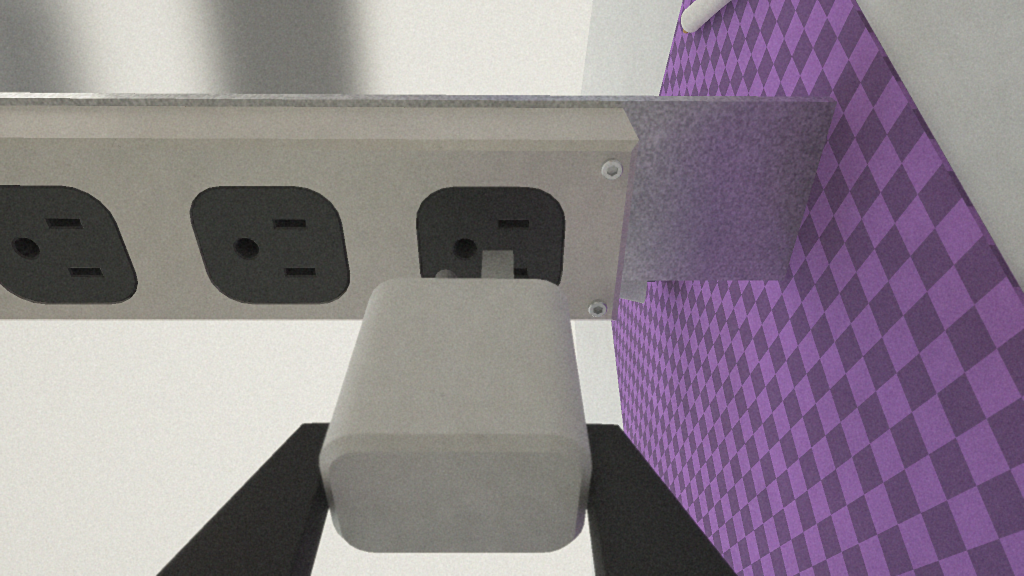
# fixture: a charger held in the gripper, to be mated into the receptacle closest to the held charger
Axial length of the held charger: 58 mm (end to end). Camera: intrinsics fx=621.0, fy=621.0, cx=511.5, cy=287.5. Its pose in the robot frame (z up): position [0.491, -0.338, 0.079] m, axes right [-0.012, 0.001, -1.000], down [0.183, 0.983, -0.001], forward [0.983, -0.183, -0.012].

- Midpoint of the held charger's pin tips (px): [473, 278]
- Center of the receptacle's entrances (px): [491, 249]
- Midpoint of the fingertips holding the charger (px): [461, 435]
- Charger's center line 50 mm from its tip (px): [460, 461]
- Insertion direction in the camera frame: [-0.01, -0.55, 0.83]
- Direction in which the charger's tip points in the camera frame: [-0.01, -0.55, 0.83]
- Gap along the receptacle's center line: 10.8 mm
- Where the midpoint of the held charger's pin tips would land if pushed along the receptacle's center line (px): [475, 252]
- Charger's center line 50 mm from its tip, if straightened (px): [459, 461]
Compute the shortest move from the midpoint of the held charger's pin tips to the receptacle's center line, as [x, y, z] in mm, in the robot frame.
[-0.6, -0.6, -3.5]
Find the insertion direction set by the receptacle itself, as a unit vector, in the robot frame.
[0.72, -0.70, 0.00]
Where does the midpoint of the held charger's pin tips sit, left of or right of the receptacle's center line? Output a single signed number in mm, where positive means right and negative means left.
-3.4
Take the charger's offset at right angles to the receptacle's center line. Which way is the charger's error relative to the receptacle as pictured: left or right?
Left
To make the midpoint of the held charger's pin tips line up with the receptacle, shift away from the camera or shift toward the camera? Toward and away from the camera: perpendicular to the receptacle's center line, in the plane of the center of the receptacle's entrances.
Toward
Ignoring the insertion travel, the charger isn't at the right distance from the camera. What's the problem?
It's too far from the camera.
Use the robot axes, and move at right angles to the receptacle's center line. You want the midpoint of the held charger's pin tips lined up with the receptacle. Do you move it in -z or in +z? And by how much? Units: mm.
-z, 3.5 mm
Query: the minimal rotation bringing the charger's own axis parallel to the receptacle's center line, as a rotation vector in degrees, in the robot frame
[0, 0, 0]
